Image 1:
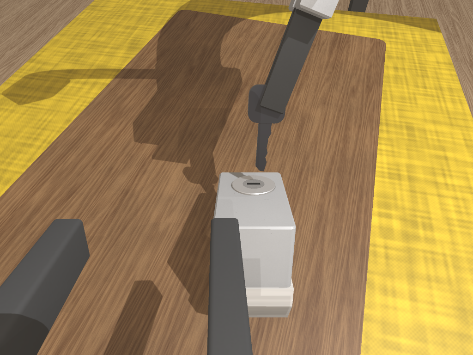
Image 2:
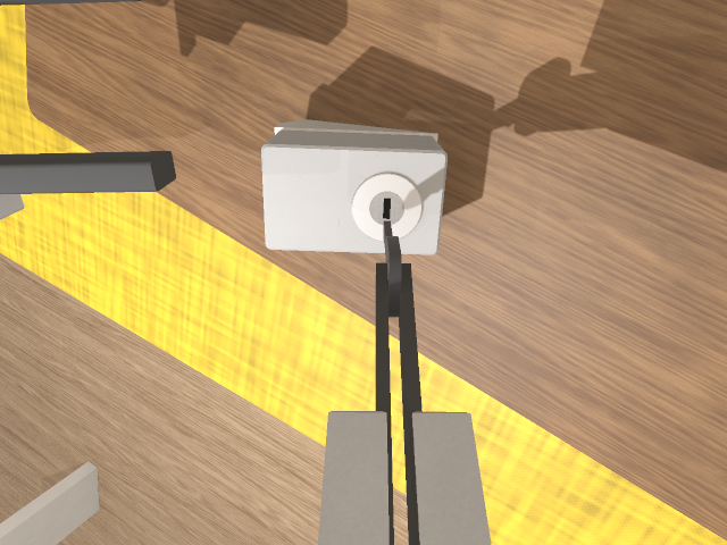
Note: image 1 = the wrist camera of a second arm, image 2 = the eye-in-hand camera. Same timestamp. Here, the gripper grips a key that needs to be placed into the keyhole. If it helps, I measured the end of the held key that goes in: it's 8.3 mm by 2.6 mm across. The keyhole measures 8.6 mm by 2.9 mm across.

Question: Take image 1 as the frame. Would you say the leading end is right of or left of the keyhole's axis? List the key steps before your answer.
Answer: Leading end at (261, 170), keyhole at (253, 183)
Gap along the axis ≈ 9.7 mm
Pushed straight in, it lands at (261, 184)
Its miss has a component of 7.6 px right
Scale that way ≈ 1.53 px/mm
Offset = 7.6 / 1.53 = 5.0 mm
Answer: Right
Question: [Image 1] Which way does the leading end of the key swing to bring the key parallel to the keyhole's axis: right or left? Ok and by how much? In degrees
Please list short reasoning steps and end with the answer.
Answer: Leading end at (261, 170)
30 mm back along its center line: (265, 124)
If it were straight, that would be at (263, 124)
The difference has a component of 2.1 px right
At about 1.66 px/mm, that's 2.1 / 1.66 = 1.3 mm
Its back end leans asin(1.3 / 30) = 2° that way, so its leading end points left
Answer: 2° right
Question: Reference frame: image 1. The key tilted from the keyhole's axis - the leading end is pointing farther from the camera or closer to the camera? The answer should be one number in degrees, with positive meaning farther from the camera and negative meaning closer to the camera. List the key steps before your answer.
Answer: If it were straight, the key would be seen about 67° from end-on
It's seen about 68° from end-on
Its back end leans 68 - 67 = 1° farther from the camera, so its leading end points closer to the camera
Answer: -1
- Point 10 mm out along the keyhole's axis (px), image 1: (253, 169)
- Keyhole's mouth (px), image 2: (386, 208)
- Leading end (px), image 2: (386, 227)
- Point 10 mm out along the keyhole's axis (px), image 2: (387, 215)
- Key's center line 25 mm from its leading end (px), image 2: (389, 253)
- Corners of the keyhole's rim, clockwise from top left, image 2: (383, 198), (391, 198), (389, 218), (382, 218)
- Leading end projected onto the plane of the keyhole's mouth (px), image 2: (385, 220)
